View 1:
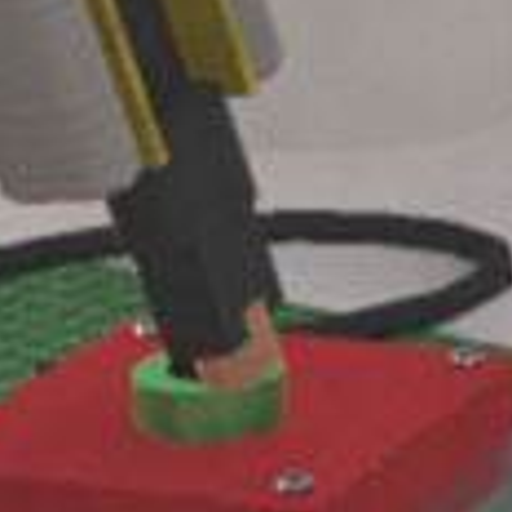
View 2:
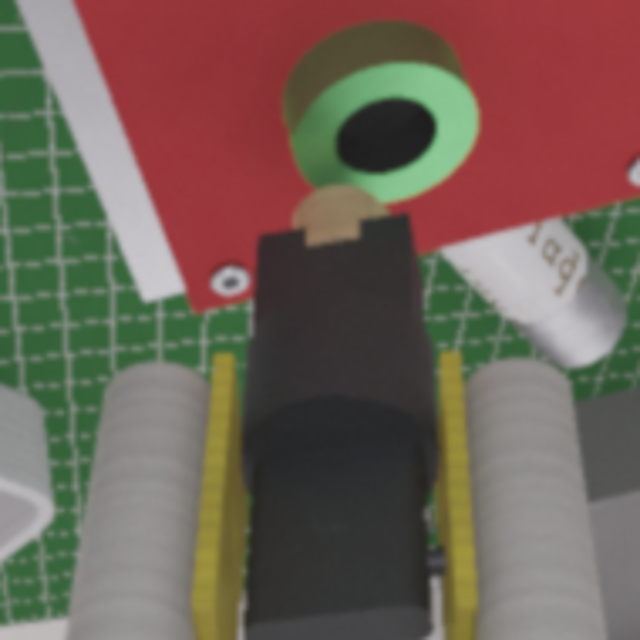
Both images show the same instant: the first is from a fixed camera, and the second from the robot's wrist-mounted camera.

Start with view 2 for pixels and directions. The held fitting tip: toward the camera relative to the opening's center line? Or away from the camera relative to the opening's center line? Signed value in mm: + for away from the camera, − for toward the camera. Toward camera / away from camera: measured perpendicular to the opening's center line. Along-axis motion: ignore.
8.0
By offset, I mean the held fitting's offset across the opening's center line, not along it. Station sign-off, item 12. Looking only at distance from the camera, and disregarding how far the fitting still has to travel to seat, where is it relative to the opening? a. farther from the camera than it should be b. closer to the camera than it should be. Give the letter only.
a
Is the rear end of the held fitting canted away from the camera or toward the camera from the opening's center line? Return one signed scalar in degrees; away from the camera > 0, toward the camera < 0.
-11.5
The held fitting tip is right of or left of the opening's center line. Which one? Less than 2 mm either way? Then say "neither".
left
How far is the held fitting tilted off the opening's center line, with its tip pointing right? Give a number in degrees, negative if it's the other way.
9.6
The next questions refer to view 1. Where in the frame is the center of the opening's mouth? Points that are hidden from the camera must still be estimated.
[208, 368]
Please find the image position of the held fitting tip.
[242, 372]
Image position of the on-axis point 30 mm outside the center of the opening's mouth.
[192, 135]
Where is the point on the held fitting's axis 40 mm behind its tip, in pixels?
[139, 74]
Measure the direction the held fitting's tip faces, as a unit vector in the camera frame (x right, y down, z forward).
[0.29, 0.88, 0.37]
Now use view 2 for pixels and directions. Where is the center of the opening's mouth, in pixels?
[386, 136]
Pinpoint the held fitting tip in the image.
[341, 223]
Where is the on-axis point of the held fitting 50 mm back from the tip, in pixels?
[338, 597]
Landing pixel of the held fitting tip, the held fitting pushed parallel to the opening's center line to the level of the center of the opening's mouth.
[337, 207]
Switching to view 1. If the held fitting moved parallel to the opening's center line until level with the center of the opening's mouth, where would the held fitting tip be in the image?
[243, 390]
